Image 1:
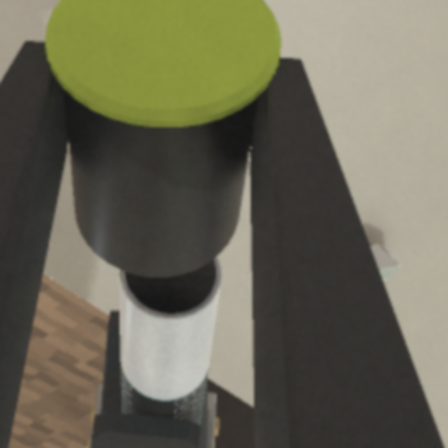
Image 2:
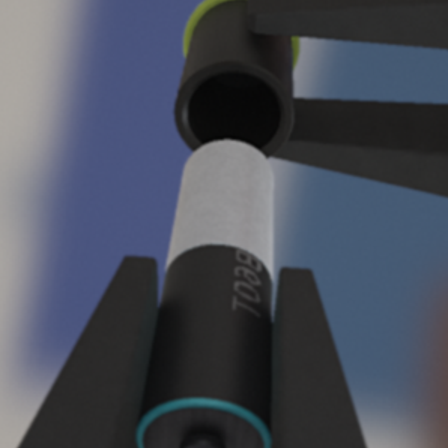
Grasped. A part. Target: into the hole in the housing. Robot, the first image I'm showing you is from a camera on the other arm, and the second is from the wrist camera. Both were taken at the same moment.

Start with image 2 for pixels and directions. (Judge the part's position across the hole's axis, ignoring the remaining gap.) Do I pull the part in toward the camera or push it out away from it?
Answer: Pull it in toward the camera, 2 mm.

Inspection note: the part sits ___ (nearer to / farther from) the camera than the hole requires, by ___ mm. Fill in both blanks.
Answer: Farther from, 2 mm

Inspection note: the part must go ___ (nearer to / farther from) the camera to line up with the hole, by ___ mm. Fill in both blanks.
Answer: Nearer to, 2 mm
